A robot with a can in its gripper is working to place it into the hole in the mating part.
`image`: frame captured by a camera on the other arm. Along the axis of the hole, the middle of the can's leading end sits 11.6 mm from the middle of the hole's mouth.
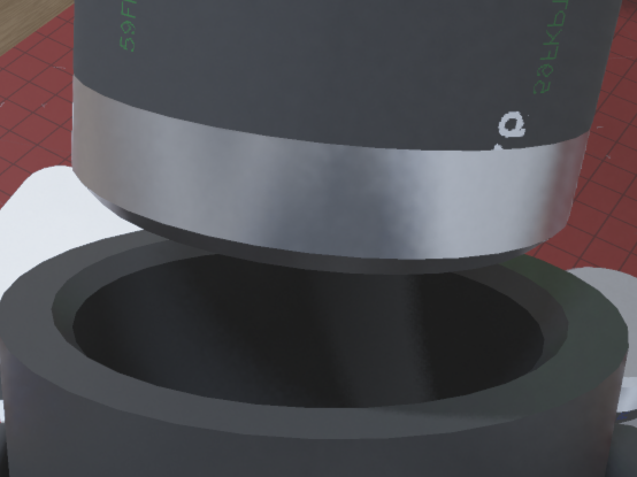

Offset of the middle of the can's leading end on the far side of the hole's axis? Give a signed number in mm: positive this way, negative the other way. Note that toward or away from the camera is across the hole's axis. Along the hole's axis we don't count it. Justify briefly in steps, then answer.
Leading end at x=315, y=196, hole at x=305, y=300
Gap along the axis ≈ 11.6 mm
Pushed straight in, it lands at x=309, y=311
Its miss has a component of 11.0 px towards the camera
Scale that way ≈ 3.37 px/mm
Offset = 11.0 / 3.37 = 3.3 mm
Answer: -3.3
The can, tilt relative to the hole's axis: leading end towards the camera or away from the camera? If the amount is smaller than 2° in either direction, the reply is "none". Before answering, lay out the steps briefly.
If it were straight, the can would be seen about 76° from end-on
It's seen about 75° from end-on
Its tail end leans 76 - 75 = 1° towards the camera, so its leading end points away from the camera
Answer: none
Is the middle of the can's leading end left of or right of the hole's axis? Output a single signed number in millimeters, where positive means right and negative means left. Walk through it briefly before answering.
Leading end at x=315, y=196, hole at x=305, y=300
Gap along the axis ≈ 11.6 mm
Pushed straight in, it lands at x=309, y=311
Its miss has a component of 4.6 px right
Scale that way ≈ 9.9 px/mm
Offset = 4.6 / 9.9 = 0.5 mm
Answer: 0.5
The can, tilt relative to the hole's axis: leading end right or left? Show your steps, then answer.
Leading end at x=315, y=196
10 mm back along its center line: x=329, y=88
If it were straight, that would be at x=320, y=88
The difference has a component of 8.7 px right
At about 11.03 px/mm, that's 8.7 / 11.03 = 0.8 mm
Its tail end leans asin(0.8 / 10) = 5° that way, so its leading end points left
Answer: left
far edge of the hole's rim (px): x=309, y=234
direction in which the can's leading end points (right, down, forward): [-0.08, 0.88, 0.46]
